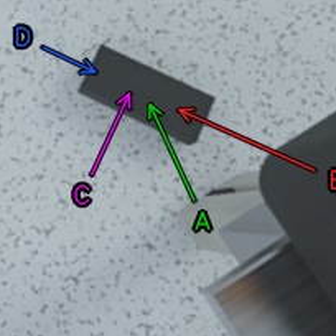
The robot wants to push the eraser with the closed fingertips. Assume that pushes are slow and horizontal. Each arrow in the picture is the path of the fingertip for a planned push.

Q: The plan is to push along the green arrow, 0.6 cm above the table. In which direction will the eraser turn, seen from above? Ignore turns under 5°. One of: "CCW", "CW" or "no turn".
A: CCW
